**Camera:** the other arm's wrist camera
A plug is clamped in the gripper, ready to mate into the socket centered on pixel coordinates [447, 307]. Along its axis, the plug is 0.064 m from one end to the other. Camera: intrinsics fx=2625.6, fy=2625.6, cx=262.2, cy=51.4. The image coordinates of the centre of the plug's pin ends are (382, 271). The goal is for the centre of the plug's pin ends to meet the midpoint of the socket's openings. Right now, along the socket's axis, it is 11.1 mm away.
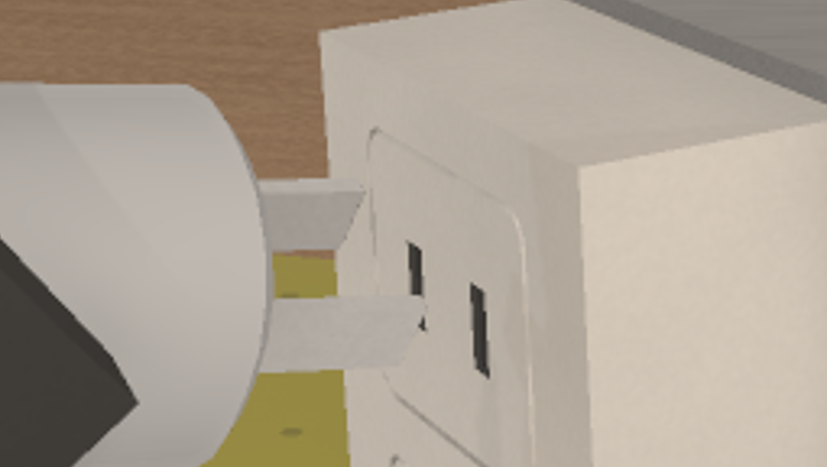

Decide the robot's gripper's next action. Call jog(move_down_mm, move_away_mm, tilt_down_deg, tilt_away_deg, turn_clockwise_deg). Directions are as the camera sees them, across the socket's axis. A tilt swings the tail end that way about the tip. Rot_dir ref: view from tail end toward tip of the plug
jog(3.9, 16.0, 8, 9, -29)
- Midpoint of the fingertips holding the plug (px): (14, 312)
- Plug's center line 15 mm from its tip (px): (207, 276)
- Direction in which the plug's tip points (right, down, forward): [0.89, 0.01, 0.46]
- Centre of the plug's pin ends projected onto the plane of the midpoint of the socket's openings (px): (512, 245)
